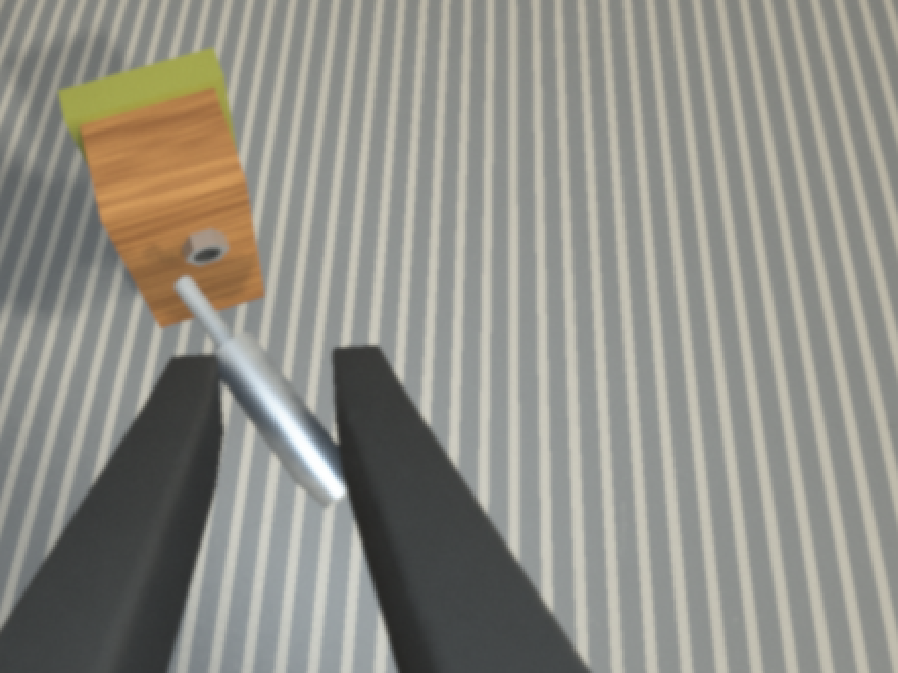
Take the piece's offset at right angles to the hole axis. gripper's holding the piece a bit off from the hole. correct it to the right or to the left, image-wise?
to the right
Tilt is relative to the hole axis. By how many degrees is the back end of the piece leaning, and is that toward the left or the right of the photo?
19°, toward the right.
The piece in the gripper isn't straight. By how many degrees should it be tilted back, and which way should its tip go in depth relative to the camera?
2°, tip toward the camera
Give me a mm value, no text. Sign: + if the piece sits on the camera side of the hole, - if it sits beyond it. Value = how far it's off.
20
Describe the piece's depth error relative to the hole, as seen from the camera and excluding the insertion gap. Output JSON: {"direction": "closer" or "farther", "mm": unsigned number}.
{"direction": "closer", "mm": 20}
